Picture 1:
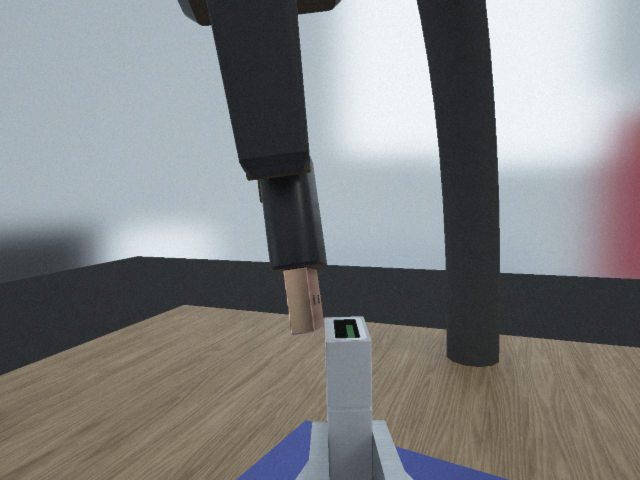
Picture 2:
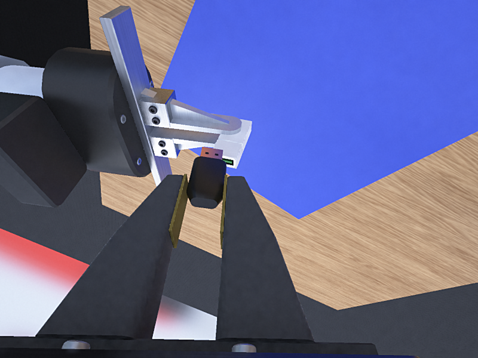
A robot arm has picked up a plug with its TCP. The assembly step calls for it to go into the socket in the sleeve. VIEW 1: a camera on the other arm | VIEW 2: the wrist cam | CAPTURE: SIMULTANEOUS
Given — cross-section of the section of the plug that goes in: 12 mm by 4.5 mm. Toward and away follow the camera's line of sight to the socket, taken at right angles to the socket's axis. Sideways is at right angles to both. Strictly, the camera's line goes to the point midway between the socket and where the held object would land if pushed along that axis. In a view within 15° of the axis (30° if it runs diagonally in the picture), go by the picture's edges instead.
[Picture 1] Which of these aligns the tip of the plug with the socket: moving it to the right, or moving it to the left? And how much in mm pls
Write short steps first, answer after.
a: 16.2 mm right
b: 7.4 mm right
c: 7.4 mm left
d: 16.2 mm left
Leading end at (309, 330), socket at (346, 328)
Gap along the axis ≈ 1.7 mm
Pushed straight in, it lands at (309, 339)
Its miss has a component of 37.0 px to the left
Scale that way ≈ 4.98 px/mm
Offset = 37.0 / 4.98 = 7.4 mm
Answer: b
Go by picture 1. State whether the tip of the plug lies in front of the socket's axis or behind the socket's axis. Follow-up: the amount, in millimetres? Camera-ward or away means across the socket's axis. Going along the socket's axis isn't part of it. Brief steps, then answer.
Picture 1: leading end at (309, 330), socket at (346, 328)
Picture 2: leading end at (212, 151), socket at (223, 160)
Let g be the gap along the axis, d the offset away from picture 1's camera, and s the offset to the right in picture 1
s ≈ -7.4 mm
In picture 1 it looks -0.4 mm out along the axis: 0.95 g + 0.31 d + 0.01 s = -0.4
In picture 2 it looks -8.1 mm across the axis (right is positive): 0.95 d + 0.3 s = -8.1
Solving: g = 1.7 mm, d = -6.2 mm
Answer: 6.2 mm in front
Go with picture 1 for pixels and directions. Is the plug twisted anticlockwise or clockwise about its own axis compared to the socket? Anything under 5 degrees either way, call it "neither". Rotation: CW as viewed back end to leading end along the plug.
Clockwise
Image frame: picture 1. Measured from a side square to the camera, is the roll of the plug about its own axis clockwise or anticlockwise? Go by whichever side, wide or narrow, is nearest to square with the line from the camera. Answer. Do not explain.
Clockwise
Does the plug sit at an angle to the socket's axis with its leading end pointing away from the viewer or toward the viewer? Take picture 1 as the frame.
Toward
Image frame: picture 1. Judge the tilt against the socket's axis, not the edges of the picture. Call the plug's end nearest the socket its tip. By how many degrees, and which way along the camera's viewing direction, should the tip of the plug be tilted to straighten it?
14° away from the camera
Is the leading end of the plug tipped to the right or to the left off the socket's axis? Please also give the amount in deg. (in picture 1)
7 degrees right
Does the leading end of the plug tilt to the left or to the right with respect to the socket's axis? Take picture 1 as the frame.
Right
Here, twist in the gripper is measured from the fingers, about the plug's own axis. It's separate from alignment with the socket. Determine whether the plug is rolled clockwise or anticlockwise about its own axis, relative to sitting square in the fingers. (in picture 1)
Clockwise
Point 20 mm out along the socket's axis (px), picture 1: (344, 232)
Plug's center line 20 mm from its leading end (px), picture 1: (295, 229)
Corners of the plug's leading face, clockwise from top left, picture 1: (291, 335), (303, 329), (324, 326), (315, 332)
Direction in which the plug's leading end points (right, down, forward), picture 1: [0.14, 0.98, -0.13]
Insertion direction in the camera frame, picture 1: [0.03, 0.99, 0.12]
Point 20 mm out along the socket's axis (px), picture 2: (212, 185)
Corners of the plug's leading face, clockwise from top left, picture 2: (202, 146), (223, 149), (222, 155), (201, 152)
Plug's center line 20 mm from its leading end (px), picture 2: (208, 173)
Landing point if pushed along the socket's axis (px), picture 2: (213, 149)
